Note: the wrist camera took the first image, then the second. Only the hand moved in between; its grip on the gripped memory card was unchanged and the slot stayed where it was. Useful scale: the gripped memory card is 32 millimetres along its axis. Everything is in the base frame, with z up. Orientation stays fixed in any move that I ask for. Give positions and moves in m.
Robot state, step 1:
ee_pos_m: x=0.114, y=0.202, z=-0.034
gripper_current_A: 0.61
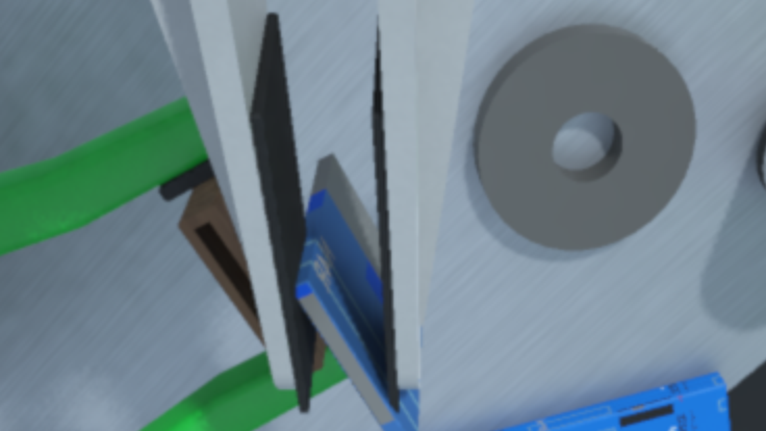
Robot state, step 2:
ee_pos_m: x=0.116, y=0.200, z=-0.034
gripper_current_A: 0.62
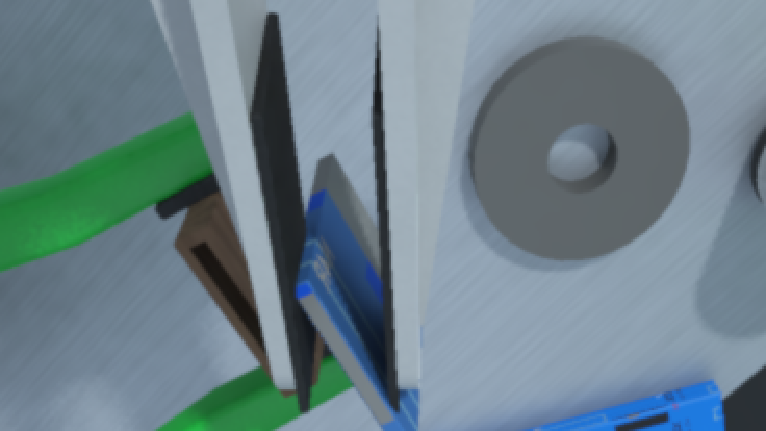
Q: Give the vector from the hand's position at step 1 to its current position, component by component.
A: x=0.002, y=-0.002, z=0.000
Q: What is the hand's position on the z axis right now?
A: -0.034 m
